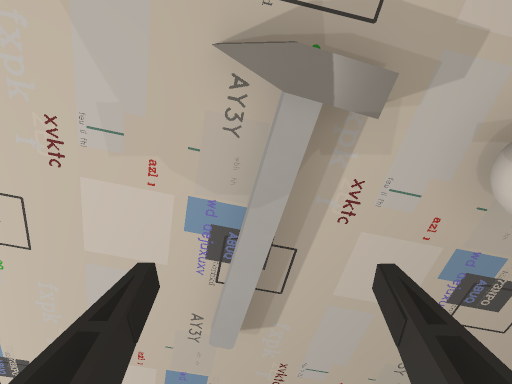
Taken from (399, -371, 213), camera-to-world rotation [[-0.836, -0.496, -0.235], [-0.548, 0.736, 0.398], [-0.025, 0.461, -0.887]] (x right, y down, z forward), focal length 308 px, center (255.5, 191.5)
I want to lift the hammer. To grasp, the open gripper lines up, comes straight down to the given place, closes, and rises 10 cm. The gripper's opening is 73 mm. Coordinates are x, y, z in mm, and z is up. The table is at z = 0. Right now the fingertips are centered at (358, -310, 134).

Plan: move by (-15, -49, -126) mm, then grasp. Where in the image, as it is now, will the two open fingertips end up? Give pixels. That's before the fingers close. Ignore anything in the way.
(270, 102) and (383, 101)

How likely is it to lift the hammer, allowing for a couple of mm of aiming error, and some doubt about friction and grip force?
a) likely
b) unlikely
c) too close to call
a
